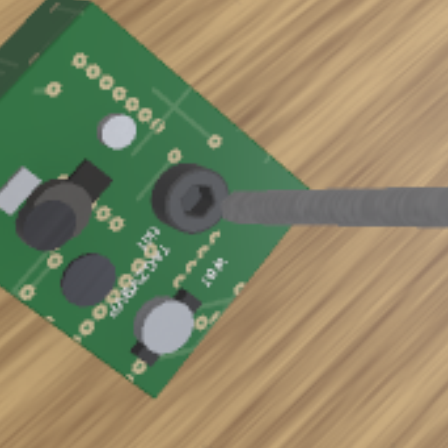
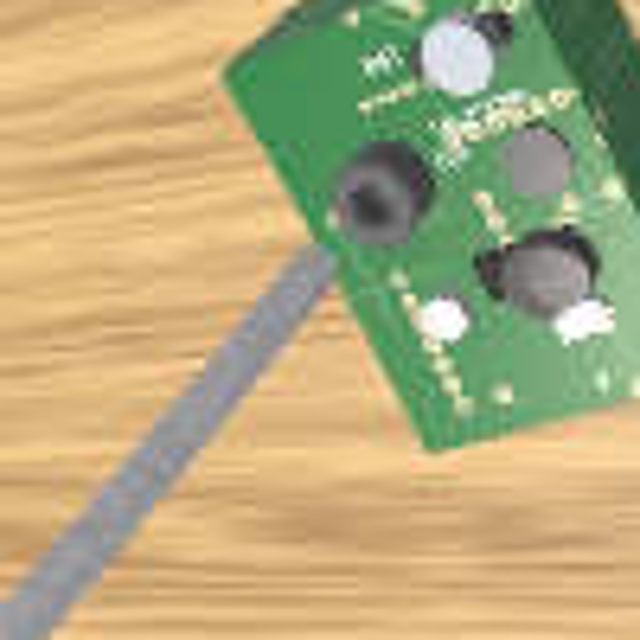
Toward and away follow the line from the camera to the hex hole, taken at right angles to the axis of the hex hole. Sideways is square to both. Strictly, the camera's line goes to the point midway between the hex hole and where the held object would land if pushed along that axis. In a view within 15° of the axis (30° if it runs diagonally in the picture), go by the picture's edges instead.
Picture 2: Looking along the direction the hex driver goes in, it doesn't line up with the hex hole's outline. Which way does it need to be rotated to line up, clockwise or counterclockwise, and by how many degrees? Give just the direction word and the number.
counterclockwise 10
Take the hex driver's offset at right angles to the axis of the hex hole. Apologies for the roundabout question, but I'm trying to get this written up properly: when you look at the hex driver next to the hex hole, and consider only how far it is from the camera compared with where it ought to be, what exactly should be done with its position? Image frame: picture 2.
Move it closer to the camera
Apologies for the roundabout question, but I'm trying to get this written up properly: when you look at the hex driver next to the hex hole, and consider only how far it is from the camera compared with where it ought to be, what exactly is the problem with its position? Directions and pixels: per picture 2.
It's too far from the camera
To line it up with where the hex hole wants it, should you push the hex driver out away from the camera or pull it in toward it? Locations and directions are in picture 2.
Pull in
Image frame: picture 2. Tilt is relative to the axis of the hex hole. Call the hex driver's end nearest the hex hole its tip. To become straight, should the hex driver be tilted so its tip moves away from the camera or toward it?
It should be tilted so its tip moves away from the camera.
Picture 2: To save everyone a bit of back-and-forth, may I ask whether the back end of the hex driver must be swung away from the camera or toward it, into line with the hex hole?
Toward
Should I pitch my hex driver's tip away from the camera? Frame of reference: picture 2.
Yes.
